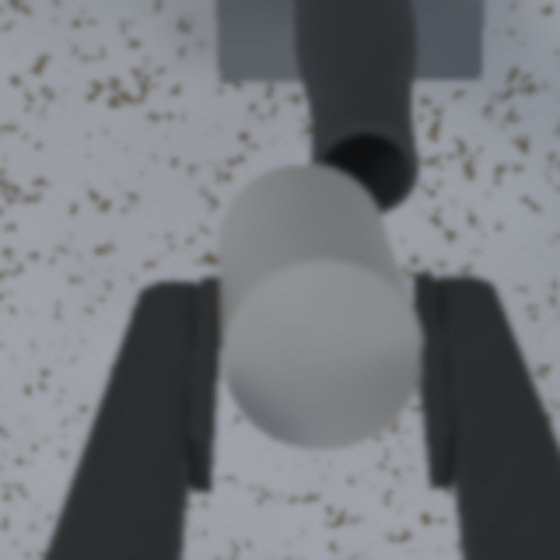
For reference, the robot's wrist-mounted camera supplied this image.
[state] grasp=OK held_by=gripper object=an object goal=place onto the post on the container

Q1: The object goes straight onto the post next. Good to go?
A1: No. Swing the object's back end 4° left and 15° away from the camera, pivoting on its leading end. Shift the object 6.2 mm right. Then guide it straight on.
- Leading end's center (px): (301, 244)
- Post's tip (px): (364, 172)
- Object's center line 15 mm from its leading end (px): (312, 300)
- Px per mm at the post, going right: 10.3
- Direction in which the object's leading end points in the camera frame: [-0.04, -0.21, 0.98]
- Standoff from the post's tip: 12.7 mm
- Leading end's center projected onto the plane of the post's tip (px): (300, 172)
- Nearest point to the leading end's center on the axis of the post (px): (369, 243)
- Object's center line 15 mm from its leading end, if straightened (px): (302, 342)
